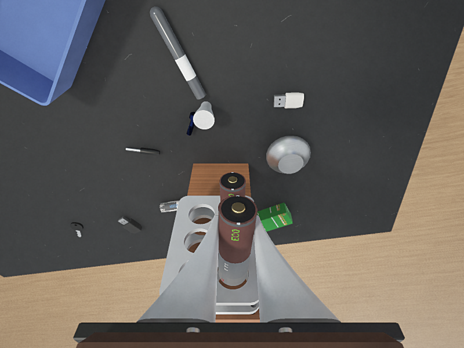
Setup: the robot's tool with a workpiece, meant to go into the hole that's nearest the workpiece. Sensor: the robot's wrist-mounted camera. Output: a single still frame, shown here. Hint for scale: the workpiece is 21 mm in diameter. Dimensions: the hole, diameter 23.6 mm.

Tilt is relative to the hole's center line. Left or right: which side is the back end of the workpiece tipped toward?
Right

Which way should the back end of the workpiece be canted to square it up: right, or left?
It should be canted left.

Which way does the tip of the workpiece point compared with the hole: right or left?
Left
